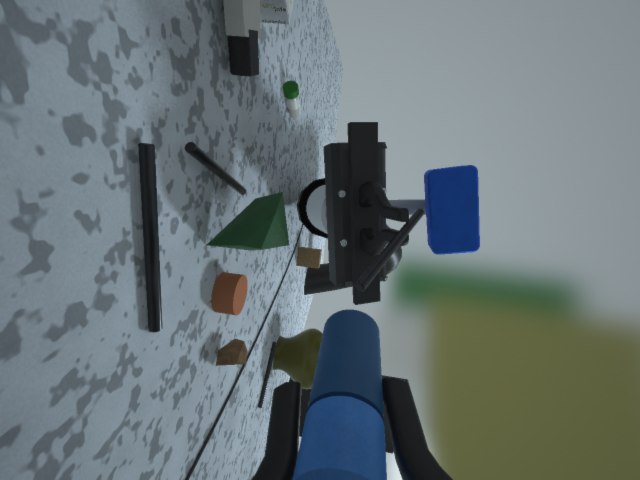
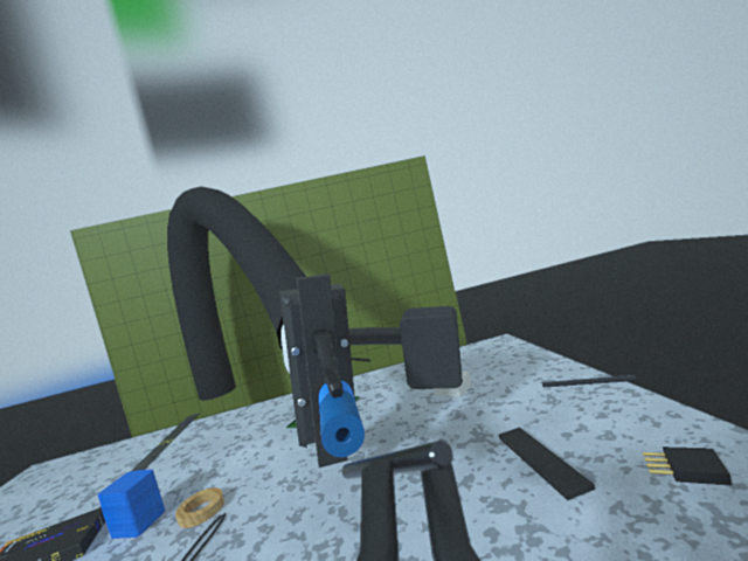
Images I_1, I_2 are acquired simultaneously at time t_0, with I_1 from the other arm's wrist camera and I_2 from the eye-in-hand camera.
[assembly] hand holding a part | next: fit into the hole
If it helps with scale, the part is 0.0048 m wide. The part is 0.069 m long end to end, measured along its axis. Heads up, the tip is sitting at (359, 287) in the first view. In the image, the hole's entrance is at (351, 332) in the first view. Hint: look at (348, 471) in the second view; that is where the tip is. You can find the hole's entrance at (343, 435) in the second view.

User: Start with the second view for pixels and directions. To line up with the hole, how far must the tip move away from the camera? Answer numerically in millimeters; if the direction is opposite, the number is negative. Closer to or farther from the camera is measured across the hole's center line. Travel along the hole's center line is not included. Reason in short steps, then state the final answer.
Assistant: The second view: tip at (348, 471), hole at (343, 435)
The first view: tip at (359, 287), hole at (351, 332)
Let g be the gap along the axis, d the offset away from the second view's camera, and s the offset to the right in the second view
s ≈ -0.6 mm
In the second view it looks 11.3 mm out along the axis: 0.42 g + 0.91 d = 11.3
In the first view it looks 18.8 mm out along the axis: 0.63 g + 0.78 s = 18.8
Solving: g = 30.6 mm, d = -1.7 mm
Answer: 1.7

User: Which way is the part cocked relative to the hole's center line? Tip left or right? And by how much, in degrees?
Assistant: Left, 15°

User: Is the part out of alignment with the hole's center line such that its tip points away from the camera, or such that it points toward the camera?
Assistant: Away

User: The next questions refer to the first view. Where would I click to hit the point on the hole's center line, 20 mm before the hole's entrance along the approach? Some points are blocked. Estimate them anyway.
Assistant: (353, 299)

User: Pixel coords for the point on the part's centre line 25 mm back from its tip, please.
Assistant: (385, 254)

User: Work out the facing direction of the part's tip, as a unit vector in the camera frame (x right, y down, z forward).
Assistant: [-0.58, 0.52, -0.62]

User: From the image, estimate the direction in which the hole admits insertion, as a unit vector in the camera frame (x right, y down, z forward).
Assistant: [-0.14, 0.38, -0.92]

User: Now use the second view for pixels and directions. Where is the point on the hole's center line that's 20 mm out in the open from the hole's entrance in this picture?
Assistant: (347, 459)

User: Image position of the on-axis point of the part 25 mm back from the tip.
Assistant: (370, 467)

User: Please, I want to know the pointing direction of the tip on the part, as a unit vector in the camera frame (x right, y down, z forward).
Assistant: [-0.31, 0.48, 0.82]

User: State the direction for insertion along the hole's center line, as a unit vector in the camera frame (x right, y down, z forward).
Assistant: [-0.17, -0.03, 0.99]

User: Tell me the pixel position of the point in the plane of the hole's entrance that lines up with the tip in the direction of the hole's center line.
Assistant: (341, 431)

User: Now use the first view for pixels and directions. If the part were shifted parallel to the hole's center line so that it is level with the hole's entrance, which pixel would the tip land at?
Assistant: (356, 334)
